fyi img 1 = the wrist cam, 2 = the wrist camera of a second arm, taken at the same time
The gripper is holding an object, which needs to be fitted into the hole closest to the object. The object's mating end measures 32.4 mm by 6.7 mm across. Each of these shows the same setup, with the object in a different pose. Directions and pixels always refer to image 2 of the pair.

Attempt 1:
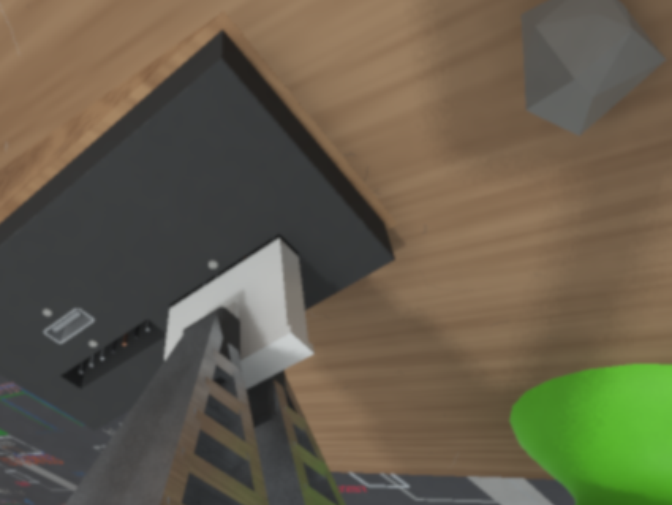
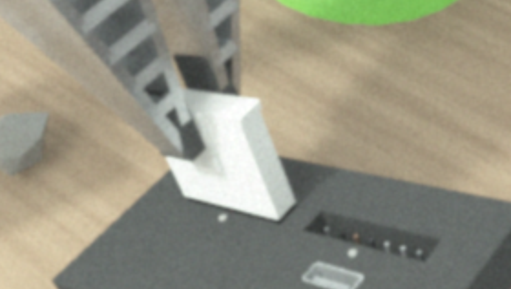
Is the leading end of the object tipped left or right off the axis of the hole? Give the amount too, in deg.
0°

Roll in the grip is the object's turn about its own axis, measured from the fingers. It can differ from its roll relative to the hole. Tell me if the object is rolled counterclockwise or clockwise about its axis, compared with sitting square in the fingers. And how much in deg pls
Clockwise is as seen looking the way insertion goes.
0°

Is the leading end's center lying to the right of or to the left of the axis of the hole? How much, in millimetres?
0 mm

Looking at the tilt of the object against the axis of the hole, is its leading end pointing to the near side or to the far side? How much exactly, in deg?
0°

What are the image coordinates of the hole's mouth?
[239, 202]

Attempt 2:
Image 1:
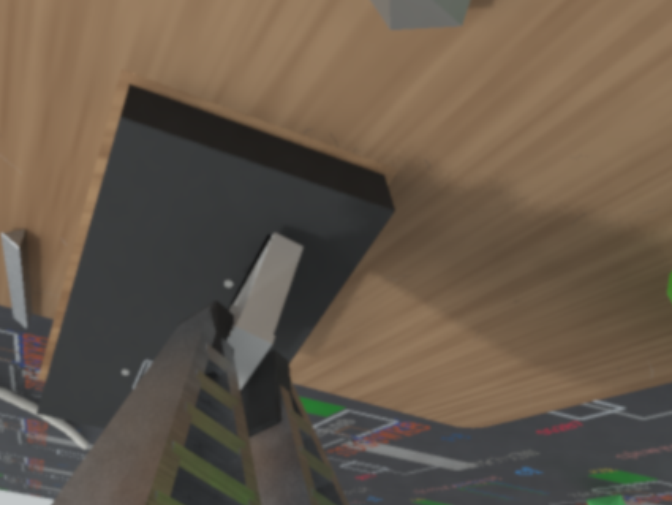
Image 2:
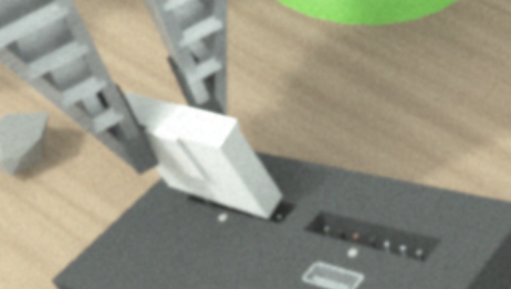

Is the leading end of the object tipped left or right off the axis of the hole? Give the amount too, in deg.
right, 8°

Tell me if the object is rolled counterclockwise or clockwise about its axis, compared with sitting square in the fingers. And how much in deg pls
counterclockwise, 30°

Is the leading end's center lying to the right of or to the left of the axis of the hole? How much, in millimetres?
left, 2 mm

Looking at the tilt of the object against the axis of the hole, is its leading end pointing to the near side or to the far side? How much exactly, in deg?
far side, 14°

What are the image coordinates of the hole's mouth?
[239, 202]

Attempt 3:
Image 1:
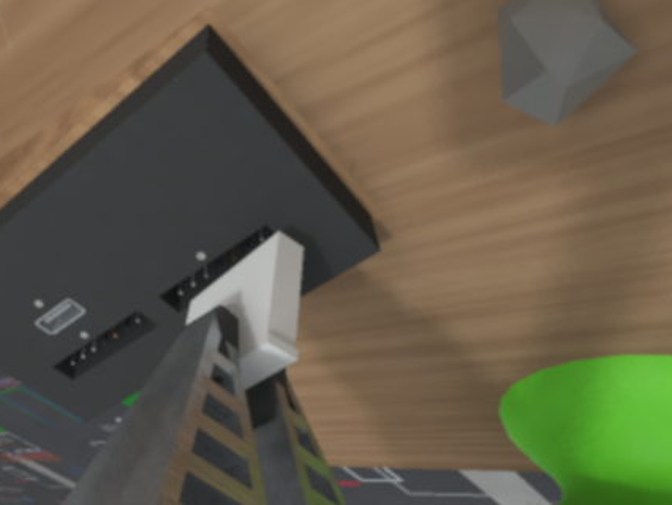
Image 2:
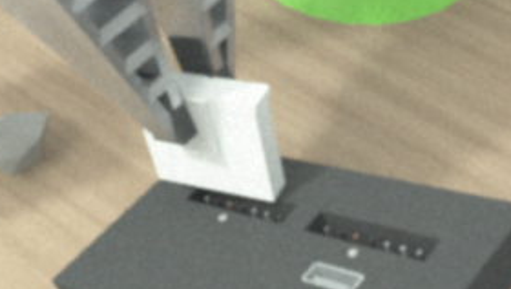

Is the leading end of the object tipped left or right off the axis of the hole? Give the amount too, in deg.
left, 7°

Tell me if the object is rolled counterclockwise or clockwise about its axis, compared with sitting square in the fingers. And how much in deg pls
counterclockwise, 12°

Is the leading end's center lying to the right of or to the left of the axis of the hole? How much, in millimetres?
left, 2 mm

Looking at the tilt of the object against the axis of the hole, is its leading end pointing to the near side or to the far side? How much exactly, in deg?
far side, 8°

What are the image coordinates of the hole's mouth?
[239, 202]

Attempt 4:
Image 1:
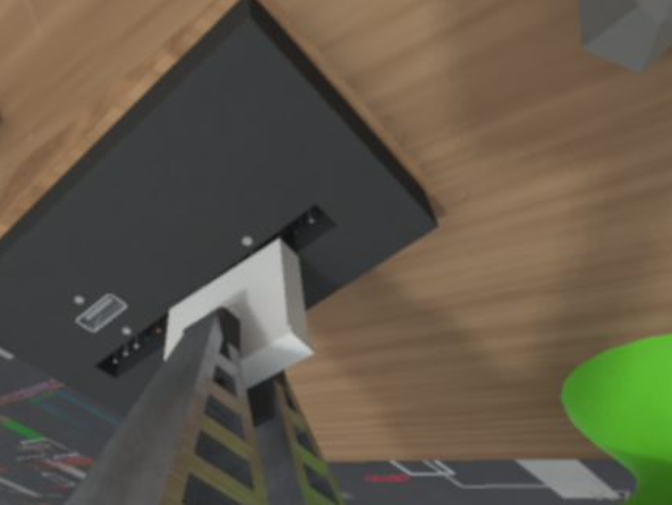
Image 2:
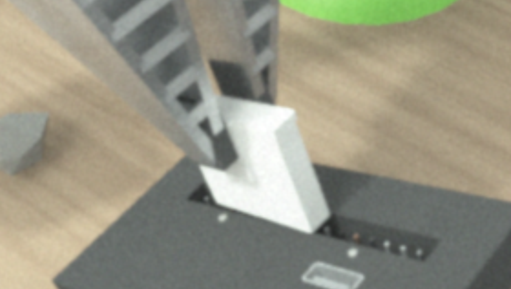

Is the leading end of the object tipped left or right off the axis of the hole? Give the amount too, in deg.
0°

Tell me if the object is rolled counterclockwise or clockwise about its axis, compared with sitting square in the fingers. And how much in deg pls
0°

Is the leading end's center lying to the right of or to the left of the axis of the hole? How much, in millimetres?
right, 6 mm

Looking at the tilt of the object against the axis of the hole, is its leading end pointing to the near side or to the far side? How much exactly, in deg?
0°

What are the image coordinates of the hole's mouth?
[239, 202]
